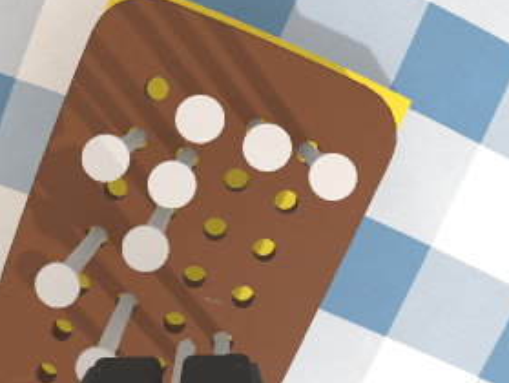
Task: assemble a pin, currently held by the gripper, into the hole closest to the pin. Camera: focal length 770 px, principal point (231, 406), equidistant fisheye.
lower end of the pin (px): (187, 339)
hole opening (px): (174, 323)
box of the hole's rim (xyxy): [163, 312, 185, 333]
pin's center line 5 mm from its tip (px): (186, 349)
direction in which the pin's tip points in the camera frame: [0.00, -0.42, 0.91]
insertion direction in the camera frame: [0.00, -0.41, 0.91]
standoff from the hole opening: 10.1 mm
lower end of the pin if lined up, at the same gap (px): (170, 340)
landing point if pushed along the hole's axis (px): (190, 322)

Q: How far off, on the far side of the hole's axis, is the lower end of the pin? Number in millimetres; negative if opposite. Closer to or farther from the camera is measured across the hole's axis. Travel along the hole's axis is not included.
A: -0.7

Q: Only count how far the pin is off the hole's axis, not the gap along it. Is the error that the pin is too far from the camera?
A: No
